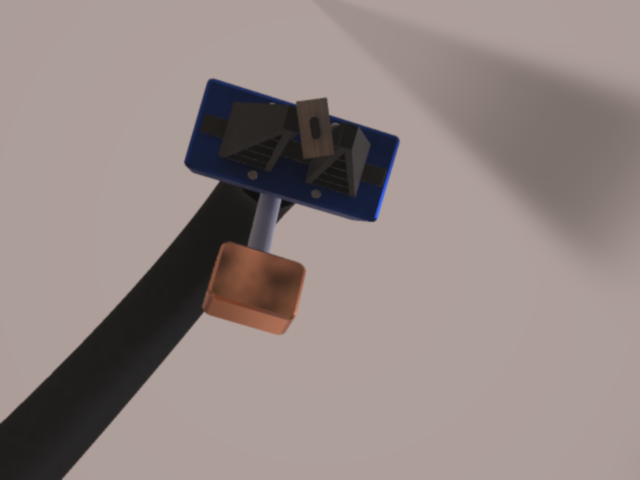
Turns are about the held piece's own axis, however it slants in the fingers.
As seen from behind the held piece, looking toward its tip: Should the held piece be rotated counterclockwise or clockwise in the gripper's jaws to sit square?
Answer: counterclockwise
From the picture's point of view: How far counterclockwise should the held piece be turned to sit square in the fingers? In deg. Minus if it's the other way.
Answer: -25
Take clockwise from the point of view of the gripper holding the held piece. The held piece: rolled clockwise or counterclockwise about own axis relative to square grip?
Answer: clockwise
